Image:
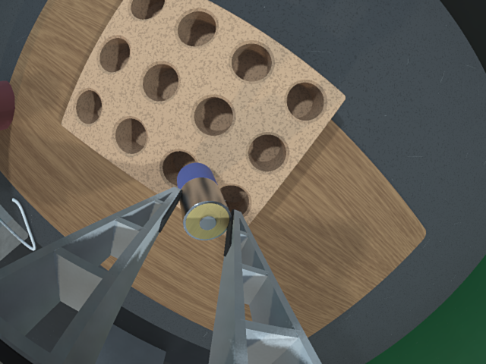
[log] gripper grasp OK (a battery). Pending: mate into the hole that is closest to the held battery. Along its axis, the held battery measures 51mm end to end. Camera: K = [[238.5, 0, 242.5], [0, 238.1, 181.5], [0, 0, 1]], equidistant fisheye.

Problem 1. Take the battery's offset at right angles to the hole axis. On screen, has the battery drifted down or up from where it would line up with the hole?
Down

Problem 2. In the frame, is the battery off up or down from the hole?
down

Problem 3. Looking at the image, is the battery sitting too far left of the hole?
No

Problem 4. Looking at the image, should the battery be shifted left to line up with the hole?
Yes

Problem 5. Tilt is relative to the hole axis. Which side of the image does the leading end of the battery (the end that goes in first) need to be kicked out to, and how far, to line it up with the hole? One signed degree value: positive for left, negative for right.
-18°

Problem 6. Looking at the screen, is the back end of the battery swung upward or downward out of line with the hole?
downward
